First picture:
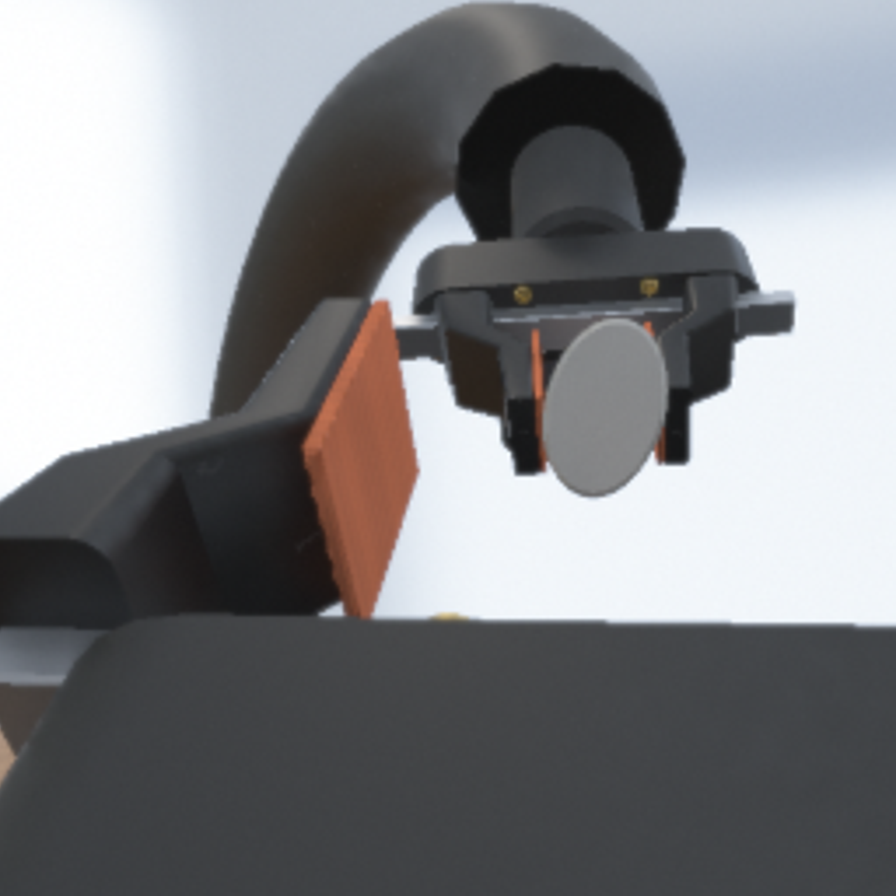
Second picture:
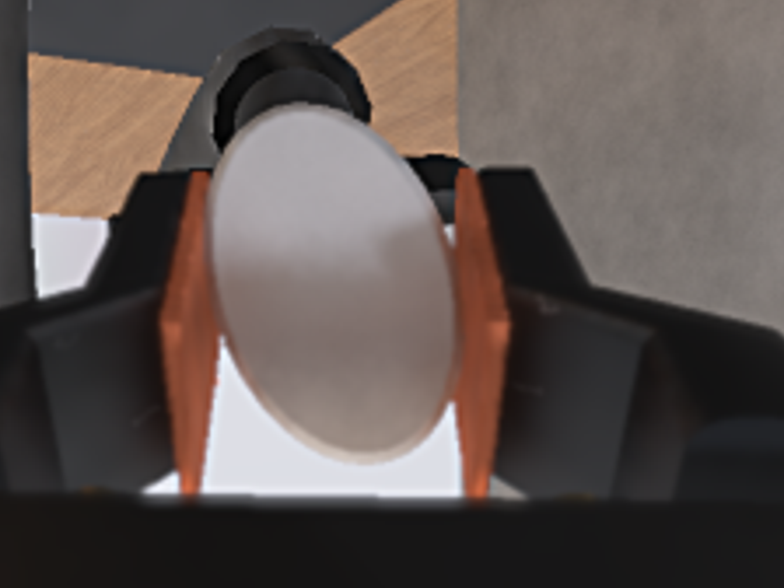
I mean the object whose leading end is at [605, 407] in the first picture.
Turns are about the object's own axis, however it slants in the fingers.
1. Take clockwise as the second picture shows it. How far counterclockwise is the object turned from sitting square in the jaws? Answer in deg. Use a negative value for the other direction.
18
